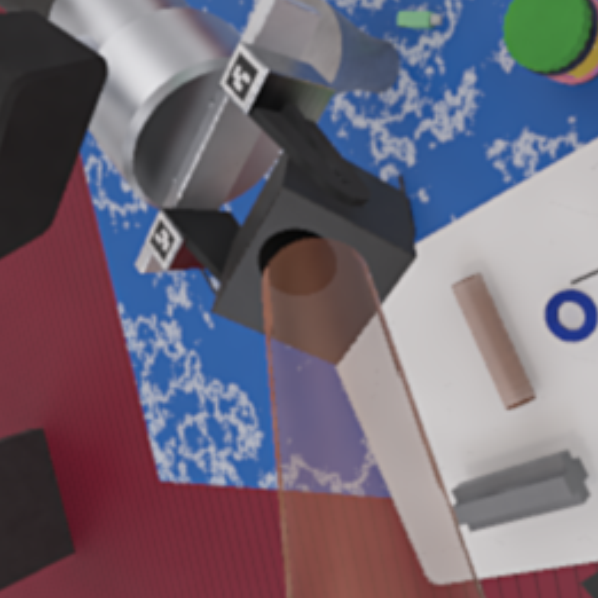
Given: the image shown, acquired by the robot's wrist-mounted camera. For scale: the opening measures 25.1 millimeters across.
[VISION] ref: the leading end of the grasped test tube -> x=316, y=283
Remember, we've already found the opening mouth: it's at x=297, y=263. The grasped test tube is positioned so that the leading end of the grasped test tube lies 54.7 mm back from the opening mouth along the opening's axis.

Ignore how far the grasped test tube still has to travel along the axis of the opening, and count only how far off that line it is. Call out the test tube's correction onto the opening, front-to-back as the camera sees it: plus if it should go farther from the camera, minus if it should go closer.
+28.5 mm
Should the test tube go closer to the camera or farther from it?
Farther
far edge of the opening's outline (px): x=294, y=295
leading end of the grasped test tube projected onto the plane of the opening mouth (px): x=324, y=183
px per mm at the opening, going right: 3.2
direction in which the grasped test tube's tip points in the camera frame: [-0.23, -0.56, 0.80]
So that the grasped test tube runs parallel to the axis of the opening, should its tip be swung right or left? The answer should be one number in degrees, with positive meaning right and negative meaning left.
9
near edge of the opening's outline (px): x=301, y=228
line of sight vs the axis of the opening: 31°
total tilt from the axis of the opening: 9°
